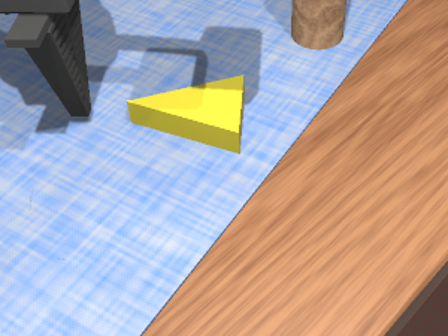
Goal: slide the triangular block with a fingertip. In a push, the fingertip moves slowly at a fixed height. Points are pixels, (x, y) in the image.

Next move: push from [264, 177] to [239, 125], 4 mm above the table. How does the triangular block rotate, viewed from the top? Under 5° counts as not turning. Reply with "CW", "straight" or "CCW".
straight
